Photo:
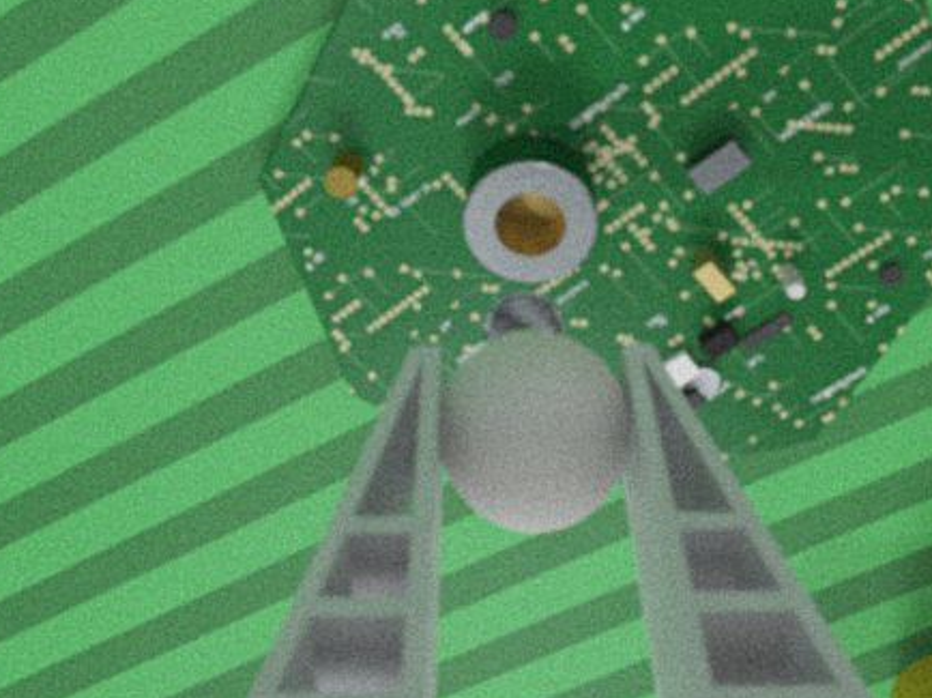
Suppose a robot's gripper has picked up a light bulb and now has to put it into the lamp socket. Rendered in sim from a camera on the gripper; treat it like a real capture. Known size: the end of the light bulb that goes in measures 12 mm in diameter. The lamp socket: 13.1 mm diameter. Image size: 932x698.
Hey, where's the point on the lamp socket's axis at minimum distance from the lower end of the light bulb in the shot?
(529, 328)

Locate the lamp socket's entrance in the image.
(530, 225)

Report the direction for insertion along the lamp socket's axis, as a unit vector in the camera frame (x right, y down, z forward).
[0.04, -0.36, 0.93]

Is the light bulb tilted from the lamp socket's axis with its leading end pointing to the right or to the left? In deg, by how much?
left, 3°

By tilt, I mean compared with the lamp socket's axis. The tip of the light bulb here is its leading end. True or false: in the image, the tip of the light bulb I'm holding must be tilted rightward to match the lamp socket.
True

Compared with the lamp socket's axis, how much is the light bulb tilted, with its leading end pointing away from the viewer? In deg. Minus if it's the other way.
4

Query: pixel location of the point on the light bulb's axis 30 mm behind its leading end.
(535, 444)

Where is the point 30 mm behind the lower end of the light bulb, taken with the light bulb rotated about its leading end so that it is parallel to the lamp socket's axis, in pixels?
(523, 457)

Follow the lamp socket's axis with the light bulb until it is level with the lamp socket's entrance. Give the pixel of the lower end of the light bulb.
(525, 221)

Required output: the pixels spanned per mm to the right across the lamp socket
5.5

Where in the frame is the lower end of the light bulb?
(524, 323)

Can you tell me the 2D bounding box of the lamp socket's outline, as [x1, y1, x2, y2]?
[494, 192, 566, 256]

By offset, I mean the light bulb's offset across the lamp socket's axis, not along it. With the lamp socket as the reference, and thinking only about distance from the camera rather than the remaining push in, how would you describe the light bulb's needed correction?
Further from the camera

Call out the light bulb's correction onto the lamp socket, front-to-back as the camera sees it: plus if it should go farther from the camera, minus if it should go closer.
+0.7 mm

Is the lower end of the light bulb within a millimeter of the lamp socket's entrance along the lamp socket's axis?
no
